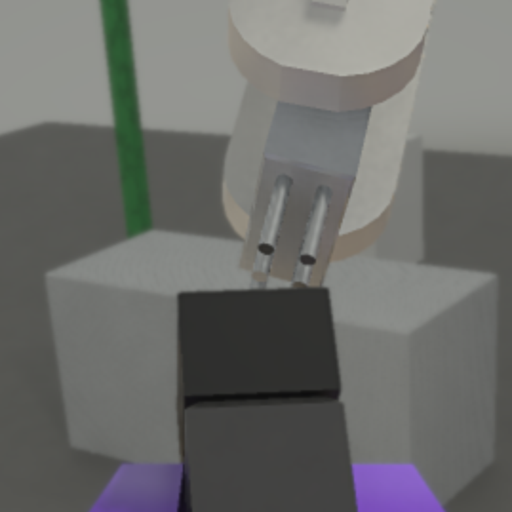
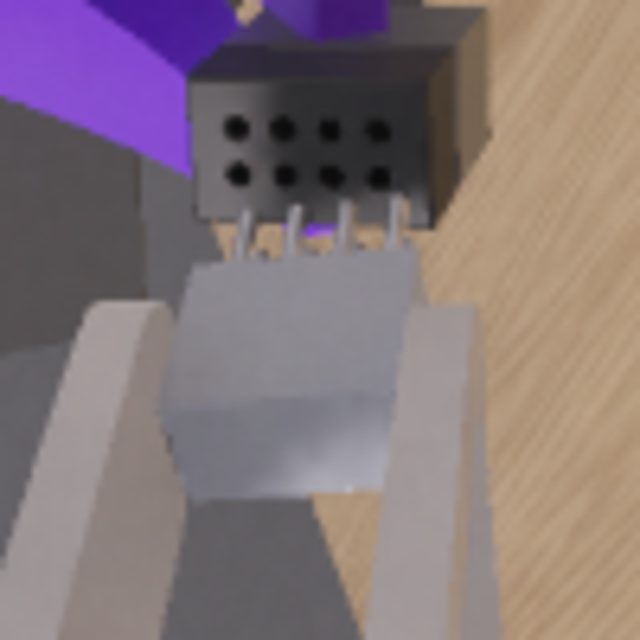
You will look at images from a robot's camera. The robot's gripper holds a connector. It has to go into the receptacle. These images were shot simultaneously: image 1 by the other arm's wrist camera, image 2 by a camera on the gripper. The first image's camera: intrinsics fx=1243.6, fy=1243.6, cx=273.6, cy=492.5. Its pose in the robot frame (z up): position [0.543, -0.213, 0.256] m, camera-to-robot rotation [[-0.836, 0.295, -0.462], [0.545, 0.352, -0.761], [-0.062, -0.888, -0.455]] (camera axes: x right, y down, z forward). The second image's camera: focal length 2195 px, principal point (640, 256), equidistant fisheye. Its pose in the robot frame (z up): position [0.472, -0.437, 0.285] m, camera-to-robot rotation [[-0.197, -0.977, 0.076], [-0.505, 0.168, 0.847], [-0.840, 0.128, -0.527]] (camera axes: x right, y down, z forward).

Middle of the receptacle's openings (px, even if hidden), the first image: (246, 349)
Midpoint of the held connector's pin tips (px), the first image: (276, 294)
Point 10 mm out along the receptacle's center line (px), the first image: (236, 244)
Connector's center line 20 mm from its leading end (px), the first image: (317, 132)
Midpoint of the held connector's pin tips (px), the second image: (329, 231)
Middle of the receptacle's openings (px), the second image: (307, 153)
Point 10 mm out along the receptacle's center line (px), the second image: (269, 197)
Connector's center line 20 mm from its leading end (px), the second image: (293, 421)
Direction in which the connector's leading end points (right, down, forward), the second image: [0.00, -0.60, 0.80]
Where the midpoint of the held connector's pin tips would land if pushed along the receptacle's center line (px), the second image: (353, 198)
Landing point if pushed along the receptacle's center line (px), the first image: (284, 368)
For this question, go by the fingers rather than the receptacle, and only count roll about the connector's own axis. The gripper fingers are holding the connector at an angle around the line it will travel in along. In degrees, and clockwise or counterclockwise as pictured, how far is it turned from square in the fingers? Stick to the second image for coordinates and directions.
6 degrees, counterclockwise
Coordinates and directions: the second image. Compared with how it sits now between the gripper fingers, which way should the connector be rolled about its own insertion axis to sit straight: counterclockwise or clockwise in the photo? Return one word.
clockwise
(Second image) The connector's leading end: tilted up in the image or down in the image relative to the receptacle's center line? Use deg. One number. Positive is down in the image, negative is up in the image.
-17
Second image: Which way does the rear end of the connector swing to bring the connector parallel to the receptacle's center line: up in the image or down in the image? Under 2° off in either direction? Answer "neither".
Up
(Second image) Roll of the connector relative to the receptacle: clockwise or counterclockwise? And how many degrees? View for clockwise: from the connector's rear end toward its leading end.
Counterclockwise, 5°
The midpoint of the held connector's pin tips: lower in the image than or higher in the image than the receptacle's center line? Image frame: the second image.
Lower
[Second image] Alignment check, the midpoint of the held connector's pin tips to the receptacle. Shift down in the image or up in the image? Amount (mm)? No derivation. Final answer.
Up, 3 mm
